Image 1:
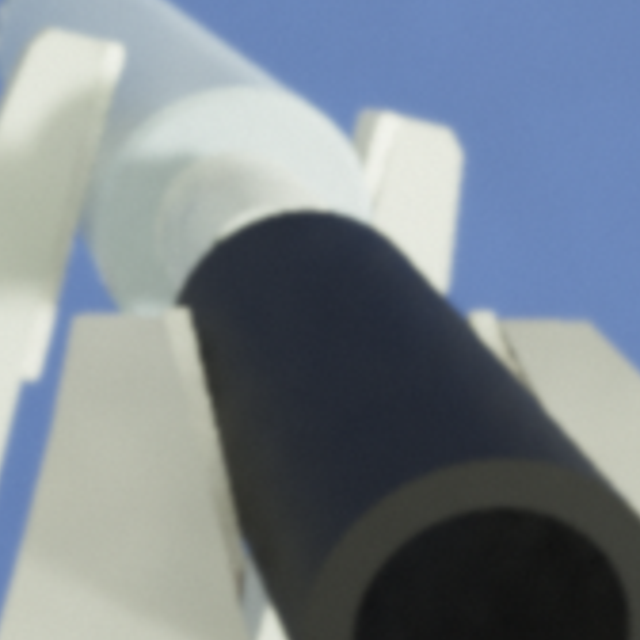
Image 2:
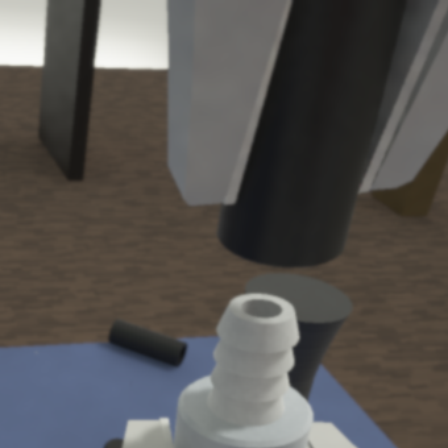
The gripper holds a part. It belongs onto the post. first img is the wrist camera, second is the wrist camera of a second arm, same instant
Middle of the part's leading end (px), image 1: [298, 335]
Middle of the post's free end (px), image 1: [271, 273]
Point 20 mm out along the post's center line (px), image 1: [345, 362]
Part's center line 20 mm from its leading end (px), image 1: [381, 465]
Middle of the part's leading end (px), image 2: [279, 240]
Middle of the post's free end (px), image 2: [261, 308]
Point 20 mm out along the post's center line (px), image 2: [292, 122]
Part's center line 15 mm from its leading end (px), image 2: [309, 88]
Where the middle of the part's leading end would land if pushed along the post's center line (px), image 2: [266, 314]
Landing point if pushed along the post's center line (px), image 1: [270, 299]
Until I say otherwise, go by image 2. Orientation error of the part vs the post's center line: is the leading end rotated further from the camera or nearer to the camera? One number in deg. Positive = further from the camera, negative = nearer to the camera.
3
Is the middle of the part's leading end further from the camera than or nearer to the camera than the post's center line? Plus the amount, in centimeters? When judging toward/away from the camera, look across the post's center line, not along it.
Nearer, 0.12 cm
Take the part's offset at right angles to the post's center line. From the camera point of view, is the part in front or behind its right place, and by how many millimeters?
In front, 1.2 mm
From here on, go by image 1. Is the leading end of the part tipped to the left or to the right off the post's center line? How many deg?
0 degrees
